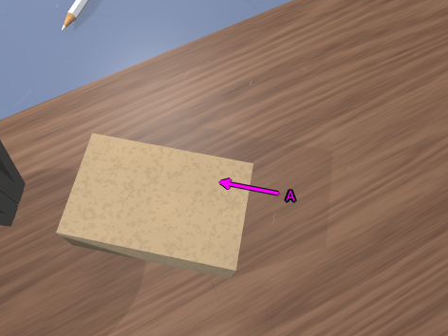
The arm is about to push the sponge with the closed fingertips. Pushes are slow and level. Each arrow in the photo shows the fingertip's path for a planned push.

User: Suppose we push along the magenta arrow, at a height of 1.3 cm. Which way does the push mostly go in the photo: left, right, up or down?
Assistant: left

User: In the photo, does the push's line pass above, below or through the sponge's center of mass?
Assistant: Above it

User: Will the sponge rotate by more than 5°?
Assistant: Yes.
